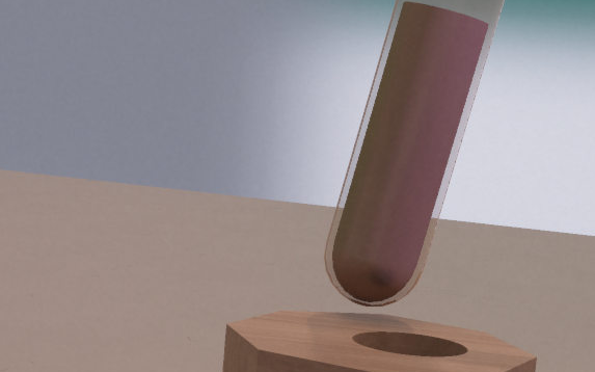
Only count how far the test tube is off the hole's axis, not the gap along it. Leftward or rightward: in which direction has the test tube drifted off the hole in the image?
Leftward

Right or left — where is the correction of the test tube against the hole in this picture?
Right

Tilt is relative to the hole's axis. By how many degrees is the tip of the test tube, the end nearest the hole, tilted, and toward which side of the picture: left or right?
11° to the left

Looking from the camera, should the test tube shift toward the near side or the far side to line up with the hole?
Near side

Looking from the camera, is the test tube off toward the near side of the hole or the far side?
Far side

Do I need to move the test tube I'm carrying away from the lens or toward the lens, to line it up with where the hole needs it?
I need to move it toward the lens.

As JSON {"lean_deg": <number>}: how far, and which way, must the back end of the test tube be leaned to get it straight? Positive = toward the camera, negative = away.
{"lean_deg": 2}
